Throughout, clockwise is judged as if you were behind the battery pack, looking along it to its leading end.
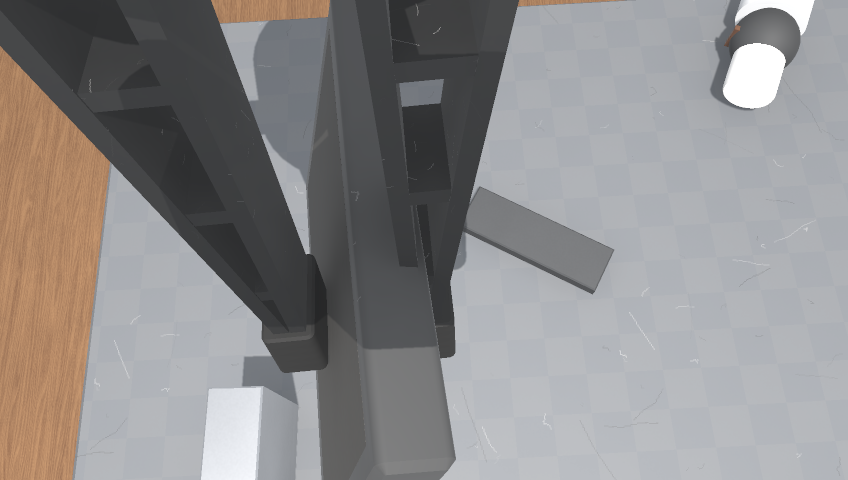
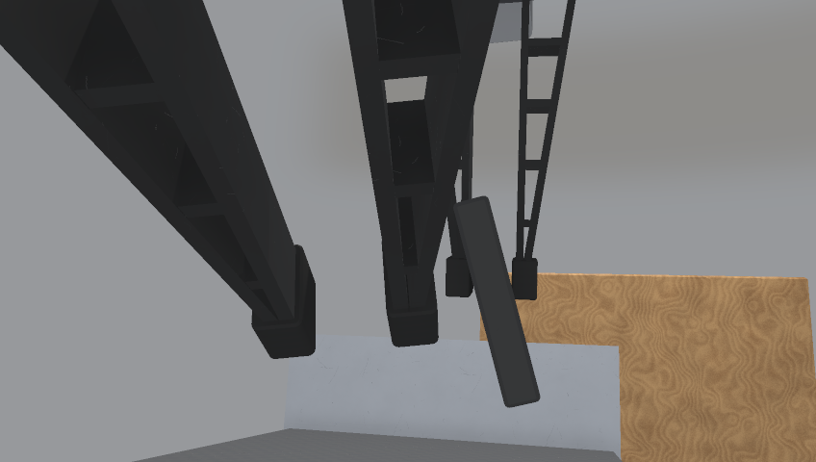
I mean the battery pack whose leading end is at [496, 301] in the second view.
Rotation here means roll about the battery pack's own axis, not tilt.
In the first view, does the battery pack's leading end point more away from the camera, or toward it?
Away

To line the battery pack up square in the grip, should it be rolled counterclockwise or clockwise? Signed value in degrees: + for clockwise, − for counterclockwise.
-16
